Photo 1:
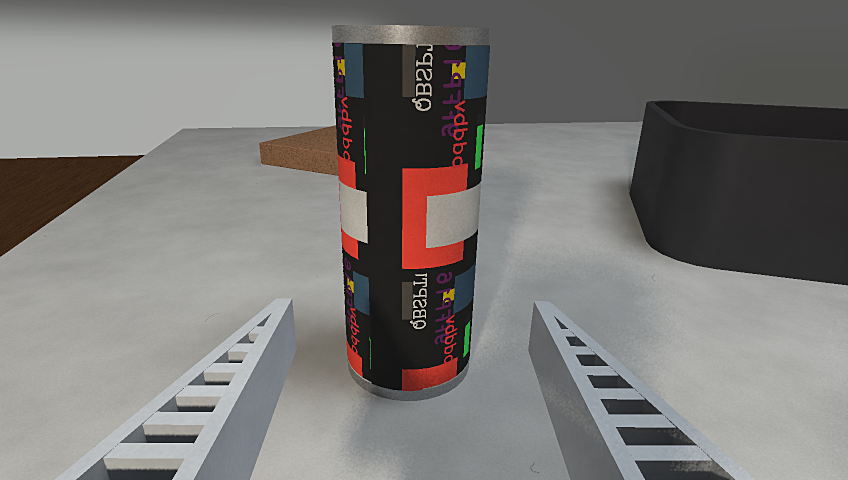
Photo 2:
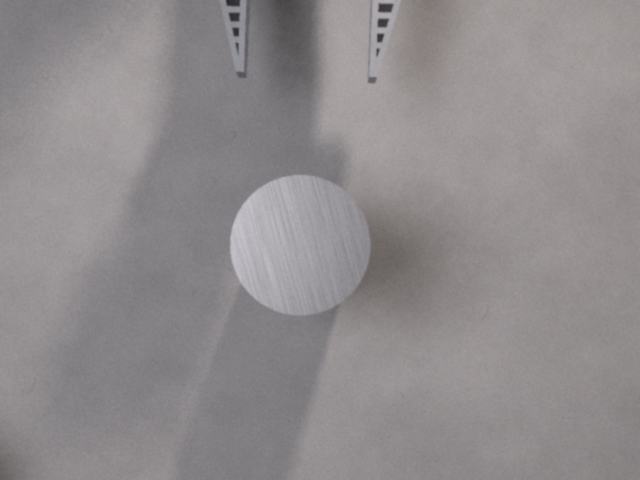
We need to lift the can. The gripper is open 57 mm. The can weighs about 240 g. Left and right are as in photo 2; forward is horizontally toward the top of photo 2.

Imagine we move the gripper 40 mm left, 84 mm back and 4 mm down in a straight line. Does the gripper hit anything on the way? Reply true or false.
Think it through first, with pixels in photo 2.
Path of the gripper's tip: (306, 77) to (221, 258)
Height above the table: 67 mm to 63 mm
After 56 mm, a finger hits the can at (316, 190).
Answer: true
